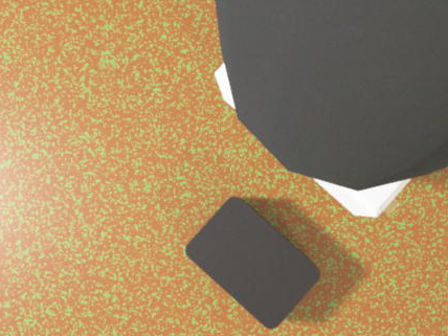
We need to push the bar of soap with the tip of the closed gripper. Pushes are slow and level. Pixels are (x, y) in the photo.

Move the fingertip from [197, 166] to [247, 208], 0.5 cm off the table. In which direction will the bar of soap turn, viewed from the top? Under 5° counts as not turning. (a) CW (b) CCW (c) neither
a
